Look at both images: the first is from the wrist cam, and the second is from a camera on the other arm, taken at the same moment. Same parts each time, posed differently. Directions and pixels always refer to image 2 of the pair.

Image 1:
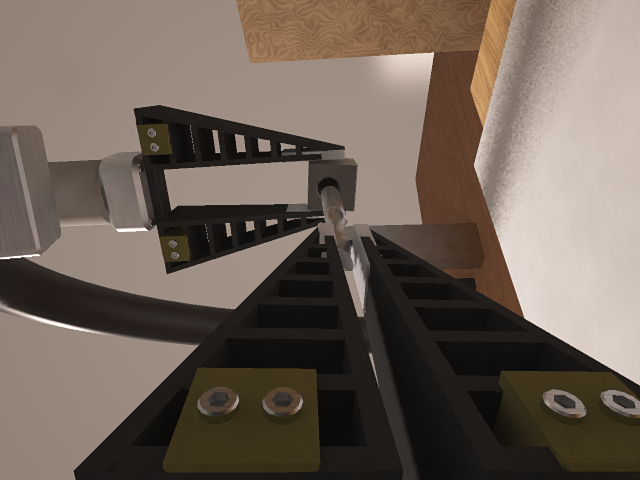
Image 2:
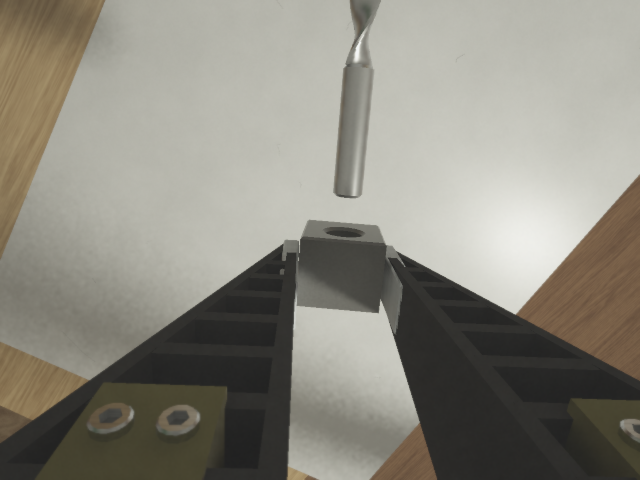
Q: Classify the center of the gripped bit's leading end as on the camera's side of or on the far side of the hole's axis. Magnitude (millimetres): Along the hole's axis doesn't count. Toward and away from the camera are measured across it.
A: 0.0 mm
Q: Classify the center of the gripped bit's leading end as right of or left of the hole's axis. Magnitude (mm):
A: 0.0 mm
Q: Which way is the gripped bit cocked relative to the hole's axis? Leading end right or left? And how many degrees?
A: 0°
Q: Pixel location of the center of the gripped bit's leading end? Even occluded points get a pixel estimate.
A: (347, 196)
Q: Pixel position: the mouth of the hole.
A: (344, 231)
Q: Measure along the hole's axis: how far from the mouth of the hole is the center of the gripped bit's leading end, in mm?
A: 12.7 mm

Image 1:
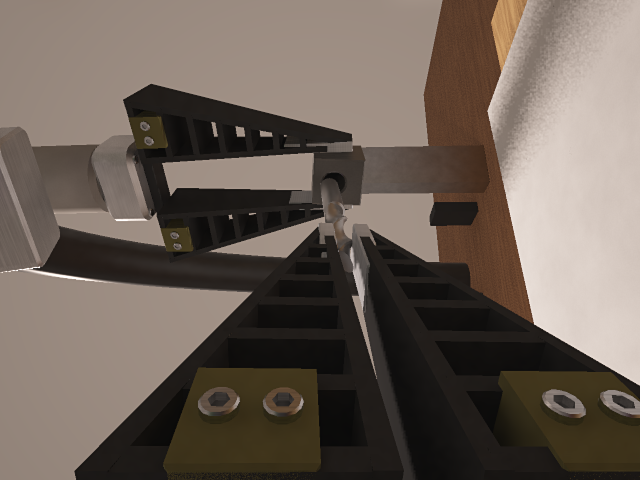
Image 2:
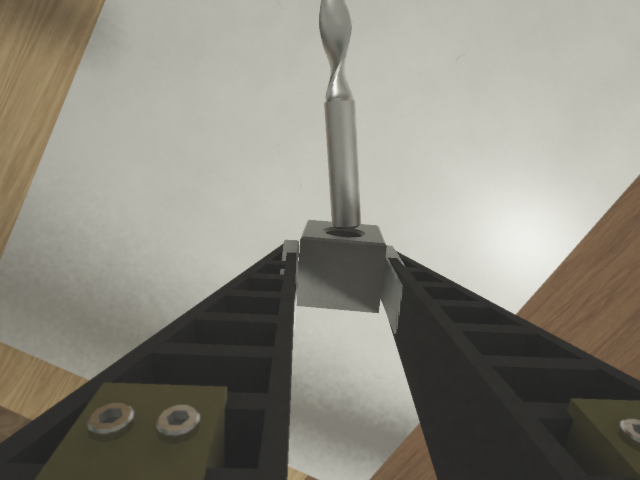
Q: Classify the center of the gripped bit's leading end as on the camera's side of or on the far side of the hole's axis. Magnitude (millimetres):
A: 2.9 mm to the camera's side
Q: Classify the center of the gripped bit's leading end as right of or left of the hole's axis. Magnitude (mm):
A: 0.7 mm right
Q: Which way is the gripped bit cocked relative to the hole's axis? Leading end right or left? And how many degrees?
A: 8° right
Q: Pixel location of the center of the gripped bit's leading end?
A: (346, 226)
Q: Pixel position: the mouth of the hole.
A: (344, 231)
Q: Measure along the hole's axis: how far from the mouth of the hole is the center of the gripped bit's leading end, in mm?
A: 2.6 mm

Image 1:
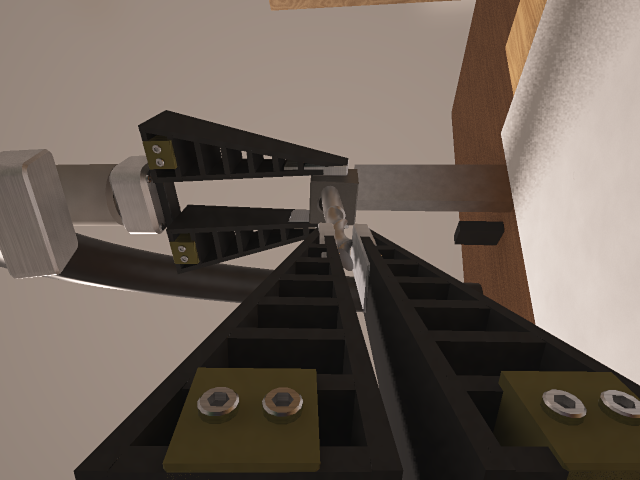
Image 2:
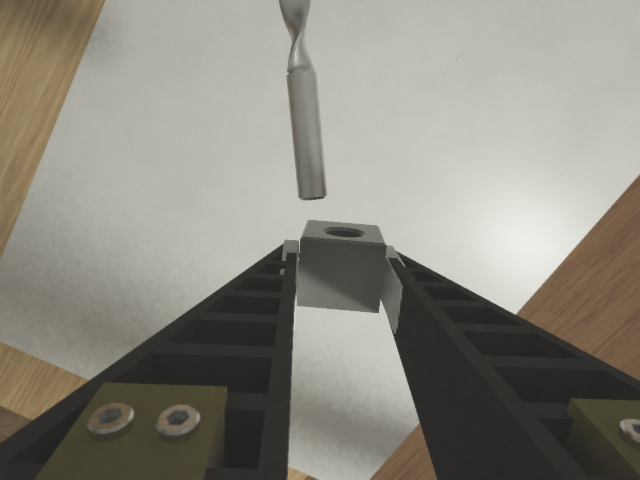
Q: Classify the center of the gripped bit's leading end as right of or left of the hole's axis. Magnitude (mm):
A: 11.8 mm left
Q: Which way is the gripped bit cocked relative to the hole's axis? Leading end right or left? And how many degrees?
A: 9° right
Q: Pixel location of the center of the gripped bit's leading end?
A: (313, 199)
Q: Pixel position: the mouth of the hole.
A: (344, 231)
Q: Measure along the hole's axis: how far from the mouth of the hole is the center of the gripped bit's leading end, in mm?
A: 10.8 mm

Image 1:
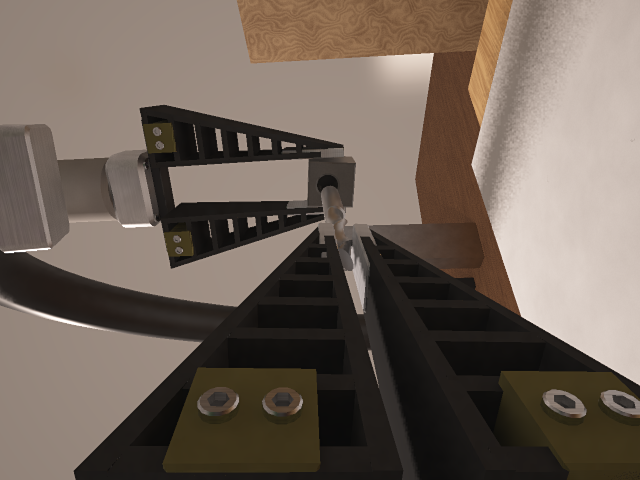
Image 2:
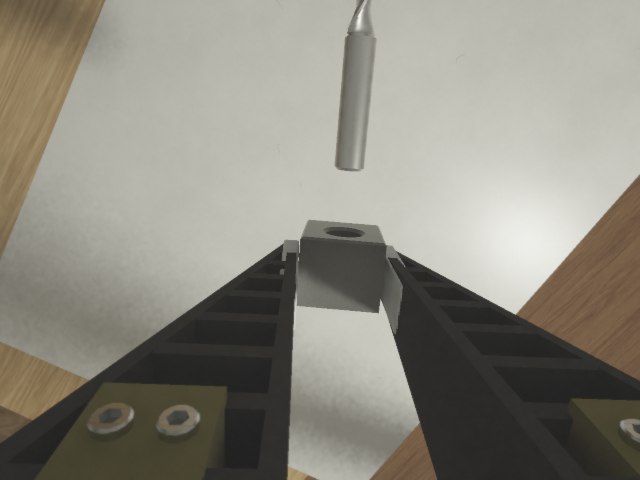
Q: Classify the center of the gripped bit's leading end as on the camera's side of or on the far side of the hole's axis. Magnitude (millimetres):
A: 0.0 mm
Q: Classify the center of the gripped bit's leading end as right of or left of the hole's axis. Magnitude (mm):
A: 0.2 mm left
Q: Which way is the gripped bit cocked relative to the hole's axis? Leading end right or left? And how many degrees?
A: 0°
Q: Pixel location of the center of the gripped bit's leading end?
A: (349, 170)
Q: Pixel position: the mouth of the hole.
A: (344, 231)
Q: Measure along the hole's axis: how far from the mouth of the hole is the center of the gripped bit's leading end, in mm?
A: 21.7 mm

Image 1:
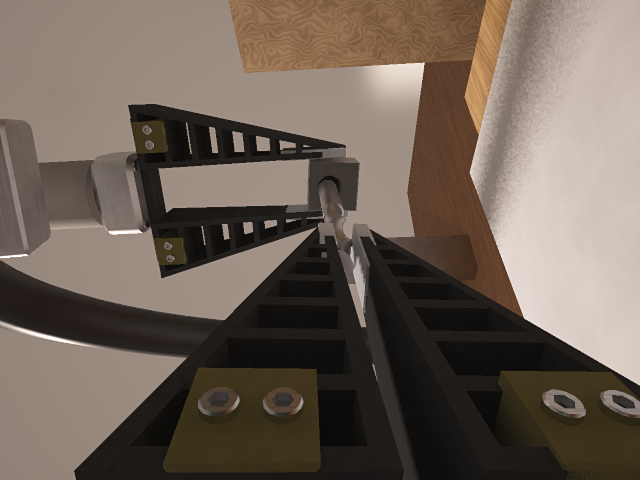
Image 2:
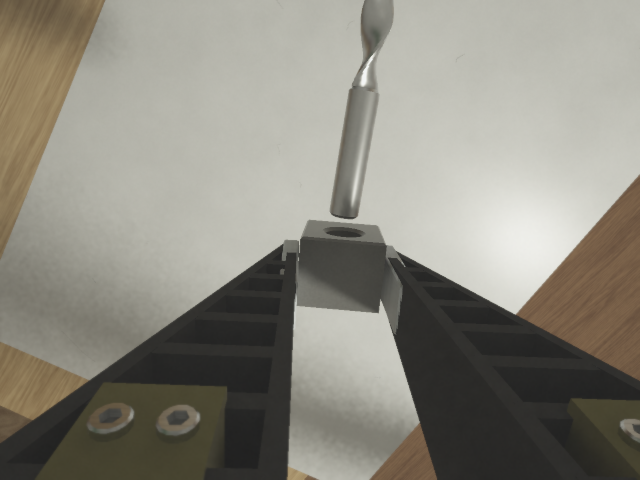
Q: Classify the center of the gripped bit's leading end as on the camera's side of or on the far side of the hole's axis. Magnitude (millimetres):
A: 1.9 mm to the camera's side
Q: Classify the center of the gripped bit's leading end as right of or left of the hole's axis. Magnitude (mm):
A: 0.8 mm left
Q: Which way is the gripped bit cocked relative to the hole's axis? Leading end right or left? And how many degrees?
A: 4° left
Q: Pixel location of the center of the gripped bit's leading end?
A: (343, 216)
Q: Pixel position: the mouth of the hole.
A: (344, 231)
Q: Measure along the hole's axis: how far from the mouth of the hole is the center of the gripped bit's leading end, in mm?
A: 5.9 mm
